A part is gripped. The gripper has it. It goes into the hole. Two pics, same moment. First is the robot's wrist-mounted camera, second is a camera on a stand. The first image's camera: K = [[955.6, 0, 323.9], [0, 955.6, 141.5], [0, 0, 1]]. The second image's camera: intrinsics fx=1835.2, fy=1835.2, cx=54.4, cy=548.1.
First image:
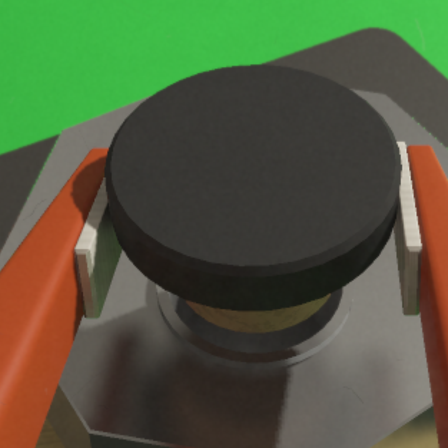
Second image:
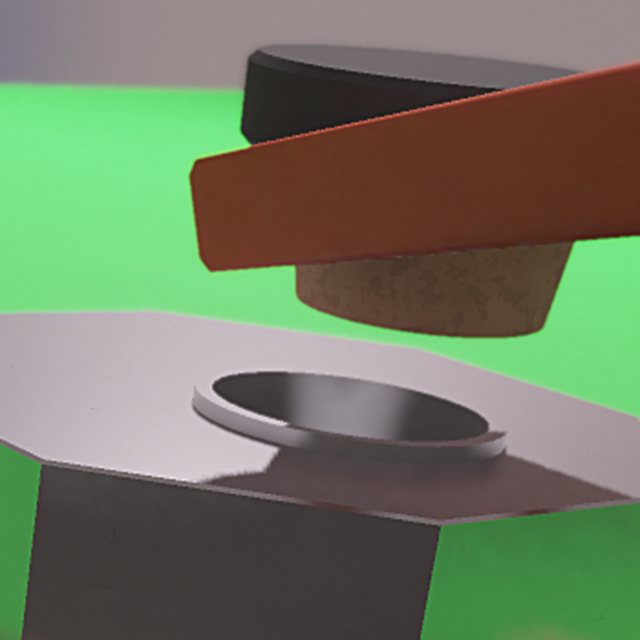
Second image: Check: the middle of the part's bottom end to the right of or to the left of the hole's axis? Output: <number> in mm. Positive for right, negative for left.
6
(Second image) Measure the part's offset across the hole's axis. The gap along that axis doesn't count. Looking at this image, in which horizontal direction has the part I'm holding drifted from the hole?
To the right.
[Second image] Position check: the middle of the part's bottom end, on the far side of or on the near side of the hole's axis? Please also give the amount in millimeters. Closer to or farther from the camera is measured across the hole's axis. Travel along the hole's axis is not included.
4 mm to the near side
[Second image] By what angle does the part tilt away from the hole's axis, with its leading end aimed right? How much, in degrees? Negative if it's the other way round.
1.0
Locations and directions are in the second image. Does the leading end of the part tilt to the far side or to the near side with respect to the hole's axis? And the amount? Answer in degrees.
2.6° to the far side
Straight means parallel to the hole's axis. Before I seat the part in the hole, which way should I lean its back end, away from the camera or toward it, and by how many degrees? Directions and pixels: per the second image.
Away from the camera, by 2.6 degrees.
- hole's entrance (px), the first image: (256, 278)
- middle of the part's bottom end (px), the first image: (257, 264)
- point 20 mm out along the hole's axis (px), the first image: (259, 200)
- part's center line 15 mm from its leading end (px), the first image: (255, 201)
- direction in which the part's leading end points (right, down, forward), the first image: [-0.03, 0.72, 0.70]
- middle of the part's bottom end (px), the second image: (418, 308)
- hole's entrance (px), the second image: (349, 404)
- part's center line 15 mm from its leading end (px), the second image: (441, 166)
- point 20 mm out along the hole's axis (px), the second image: (379, 223)
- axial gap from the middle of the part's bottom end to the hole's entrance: 12 mm
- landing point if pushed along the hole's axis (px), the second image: (399, 418)
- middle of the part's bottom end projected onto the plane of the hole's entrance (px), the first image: (255, 309)
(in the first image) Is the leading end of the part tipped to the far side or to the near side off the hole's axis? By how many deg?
0.6° to the far side
